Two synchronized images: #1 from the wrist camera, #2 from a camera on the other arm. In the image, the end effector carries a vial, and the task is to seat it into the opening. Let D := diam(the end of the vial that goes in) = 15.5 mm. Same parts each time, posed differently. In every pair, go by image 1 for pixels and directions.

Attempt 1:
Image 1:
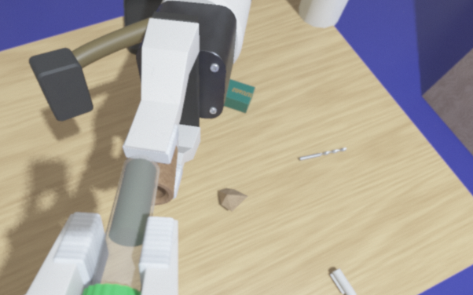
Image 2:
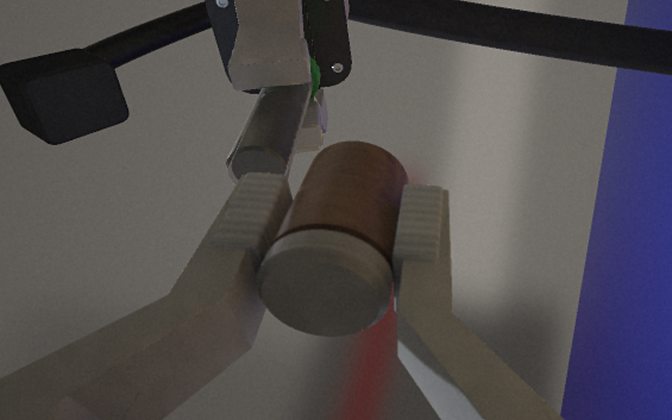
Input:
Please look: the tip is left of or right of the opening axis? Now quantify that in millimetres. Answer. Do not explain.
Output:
Left, 5.2 mm

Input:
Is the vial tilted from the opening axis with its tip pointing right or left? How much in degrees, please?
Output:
Right, 1 degree

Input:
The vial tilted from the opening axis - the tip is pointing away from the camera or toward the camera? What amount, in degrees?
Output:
Away, 9 degrees
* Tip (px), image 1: (141, 166)
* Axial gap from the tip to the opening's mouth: 2.3 mm

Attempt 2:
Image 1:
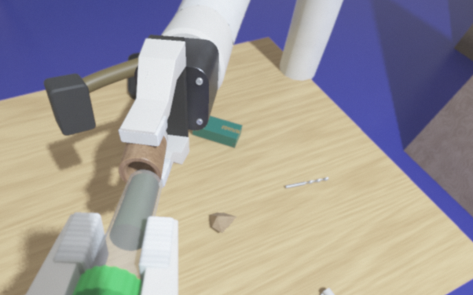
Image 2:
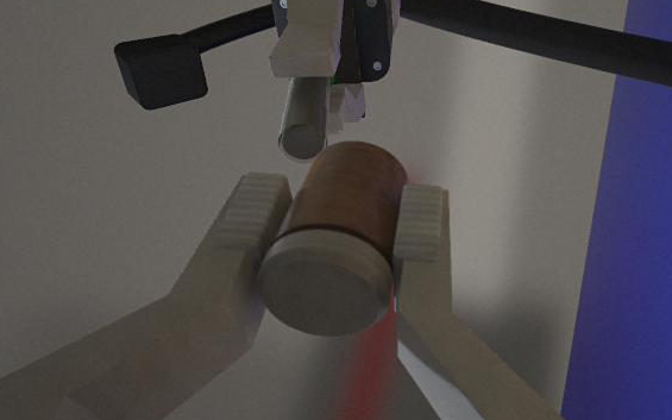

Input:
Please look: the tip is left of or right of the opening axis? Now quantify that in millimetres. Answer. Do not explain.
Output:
Right, 3.6 mm

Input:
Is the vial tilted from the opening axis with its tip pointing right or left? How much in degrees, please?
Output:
Right, 3 degrees

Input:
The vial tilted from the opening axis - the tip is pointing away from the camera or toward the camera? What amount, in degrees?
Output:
Away, 12 degrees
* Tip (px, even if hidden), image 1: (145, 183)
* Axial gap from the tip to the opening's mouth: 31.2 mm

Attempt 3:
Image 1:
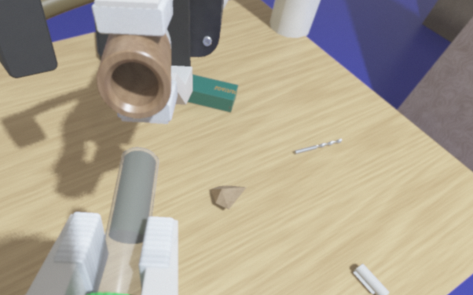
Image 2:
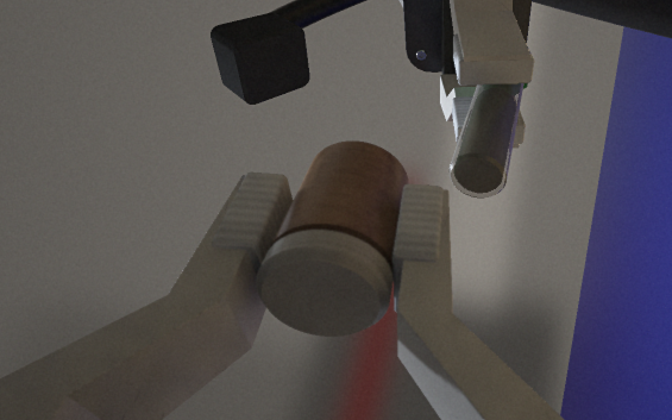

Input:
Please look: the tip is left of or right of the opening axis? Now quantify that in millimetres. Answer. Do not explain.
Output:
Right, 5.0 mm

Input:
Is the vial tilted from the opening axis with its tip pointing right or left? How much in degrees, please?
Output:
Right, 3 degrees

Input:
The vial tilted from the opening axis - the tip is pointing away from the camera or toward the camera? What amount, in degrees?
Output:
Toward, 11 degrees
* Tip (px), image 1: (140, 157)
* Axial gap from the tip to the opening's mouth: 2.5 mm

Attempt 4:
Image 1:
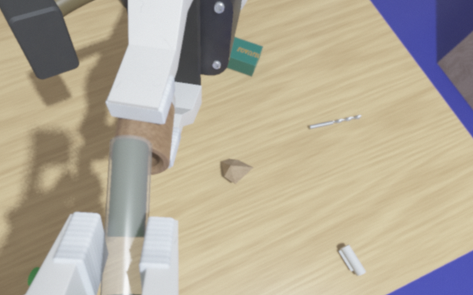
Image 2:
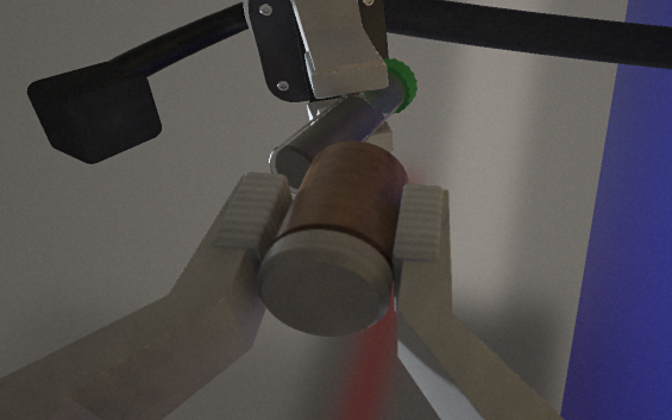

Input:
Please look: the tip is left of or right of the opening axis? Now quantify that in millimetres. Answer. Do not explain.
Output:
Left, 4.6 mm

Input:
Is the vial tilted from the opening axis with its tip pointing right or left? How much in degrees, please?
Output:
Left, 6 degrees

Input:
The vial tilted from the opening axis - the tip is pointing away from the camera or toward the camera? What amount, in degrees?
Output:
Toward, 15 degrees
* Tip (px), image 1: (131, 141)
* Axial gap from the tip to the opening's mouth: 2.1 mm

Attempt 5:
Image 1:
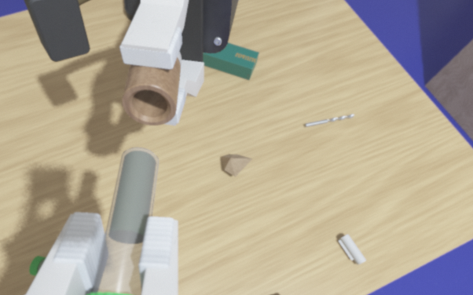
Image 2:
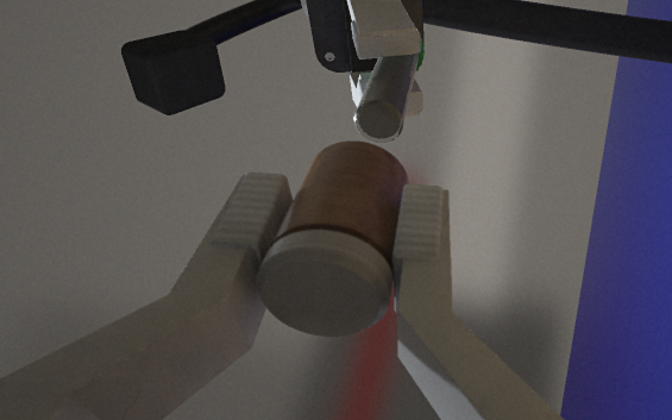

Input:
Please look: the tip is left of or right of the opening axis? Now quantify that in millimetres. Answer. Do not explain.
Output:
0.0 mm

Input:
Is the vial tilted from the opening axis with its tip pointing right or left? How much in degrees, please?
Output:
0 degrees

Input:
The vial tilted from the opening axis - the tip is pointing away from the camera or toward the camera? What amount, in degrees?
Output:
0 degrees
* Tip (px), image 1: (140, 157)
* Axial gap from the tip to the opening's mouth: 29.7 mm

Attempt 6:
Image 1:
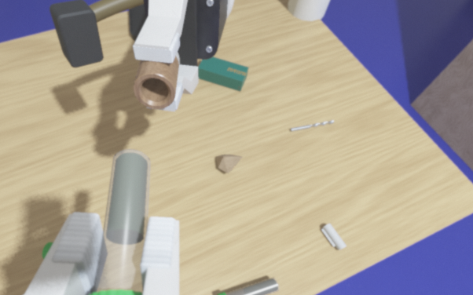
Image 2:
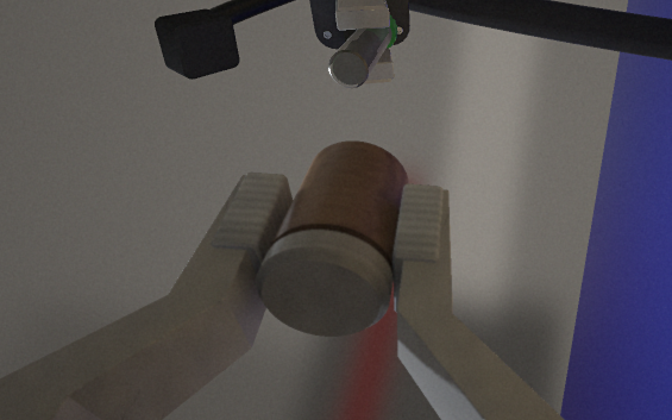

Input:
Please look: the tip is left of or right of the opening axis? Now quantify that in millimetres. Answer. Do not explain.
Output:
Left, 4.3 mm

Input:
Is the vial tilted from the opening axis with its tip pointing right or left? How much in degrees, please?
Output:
Left, 5 degrees

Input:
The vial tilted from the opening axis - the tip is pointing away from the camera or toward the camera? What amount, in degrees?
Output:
0 degrees
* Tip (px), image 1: (132, 160)
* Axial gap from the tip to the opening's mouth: 69.7 mm
